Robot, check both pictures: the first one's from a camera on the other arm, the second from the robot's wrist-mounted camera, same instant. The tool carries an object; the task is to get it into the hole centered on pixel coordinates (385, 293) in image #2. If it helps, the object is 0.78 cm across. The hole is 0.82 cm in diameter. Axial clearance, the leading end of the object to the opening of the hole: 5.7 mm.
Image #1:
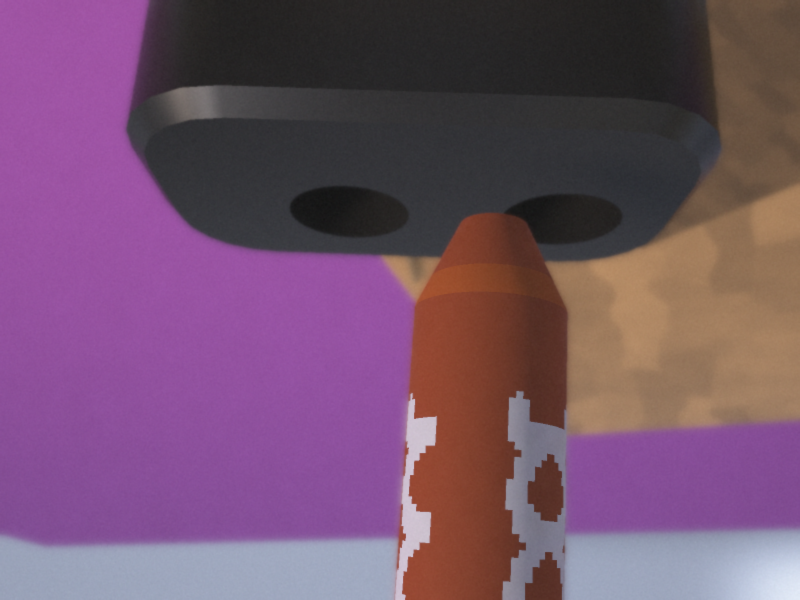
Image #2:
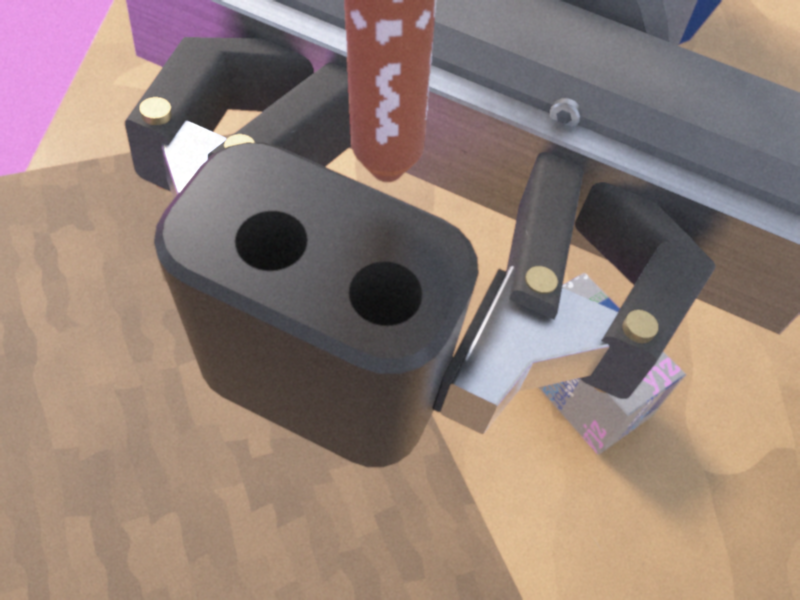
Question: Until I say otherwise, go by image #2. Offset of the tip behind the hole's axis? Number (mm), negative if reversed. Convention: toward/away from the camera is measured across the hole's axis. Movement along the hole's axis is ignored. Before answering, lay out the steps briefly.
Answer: Image #2: tip at (387, 169), hole at (385, 293)
Image #1: tip at (493, 226), hole at (560, 220)
Let g be the gap along the axis, d the offset away from image #2's camera, and s the offset to the right in image #2
s ≈ -1.2 mm
In image #2 it looks 13.7 mm out along the axis: 0.49 g + 0.87 d + 0.01 s = 13.7
In image #1 it looks 0.1 mm out along the axis: 0.91 g - 0.41 d - 0.07 s = 0.1
Solving: g = 5.7 mm, d = 12.6 mm
So: 12.6

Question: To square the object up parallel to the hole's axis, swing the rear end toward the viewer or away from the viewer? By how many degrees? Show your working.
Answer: If it were straight, the object would be seen about 38° from end-on
It's seen about 37° from end-on
Its rear end leans 38 - 37 = 1° toward the viewer, so its tip points away from the viewer
So: 1 deg away

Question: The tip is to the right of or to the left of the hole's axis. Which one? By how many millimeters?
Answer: 1.2 mm left
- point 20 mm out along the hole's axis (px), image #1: (568, 523)
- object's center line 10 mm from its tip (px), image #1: (486, 415)
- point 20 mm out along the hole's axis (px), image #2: (398, 183)
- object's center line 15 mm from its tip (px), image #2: (389, 74)
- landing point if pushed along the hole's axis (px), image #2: (384, 199)
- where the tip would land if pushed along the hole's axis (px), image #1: (494, 131)

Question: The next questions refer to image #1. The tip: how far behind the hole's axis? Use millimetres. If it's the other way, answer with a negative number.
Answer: -12.0

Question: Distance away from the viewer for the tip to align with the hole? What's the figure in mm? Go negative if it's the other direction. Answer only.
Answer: 12.0

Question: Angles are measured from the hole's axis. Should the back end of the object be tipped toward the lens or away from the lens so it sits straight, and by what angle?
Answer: Toward the lens, 2°

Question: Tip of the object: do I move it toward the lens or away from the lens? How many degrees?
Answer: Away from the lens, 2°
